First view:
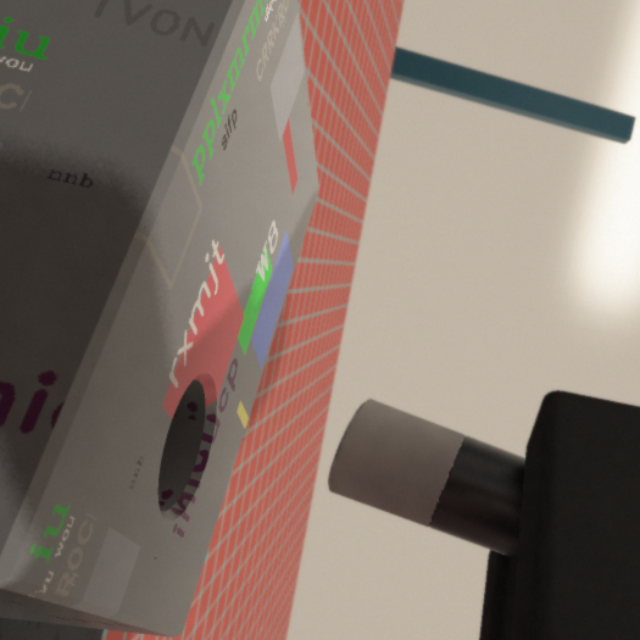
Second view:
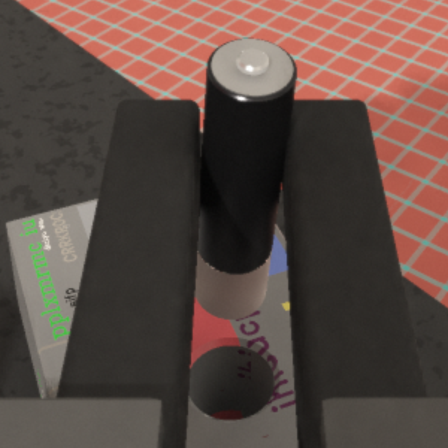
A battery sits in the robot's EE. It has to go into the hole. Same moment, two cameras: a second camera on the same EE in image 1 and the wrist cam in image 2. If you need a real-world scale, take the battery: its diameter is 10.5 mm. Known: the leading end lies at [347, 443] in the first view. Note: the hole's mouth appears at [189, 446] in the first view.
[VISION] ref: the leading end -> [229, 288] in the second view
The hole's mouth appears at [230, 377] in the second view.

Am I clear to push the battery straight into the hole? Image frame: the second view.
Not yet. Swing the battery's tail end 4 degrees left and 11 degrees farther from the camera, pivoting on its leading end. Shift the battery 3.7 mm closer to the camera. Then push it straight in.
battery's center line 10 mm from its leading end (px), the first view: [438, 477]
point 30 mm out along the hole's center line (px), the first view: [493, 497]
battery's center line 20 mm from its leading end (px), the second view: [238, 199]
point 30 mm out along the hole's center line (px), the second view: [229, 221]
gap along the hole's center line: 14.2 mm
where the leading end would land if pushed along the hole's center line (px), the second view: [230, 356]
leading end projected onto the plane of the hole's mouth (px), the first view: [203, 418]
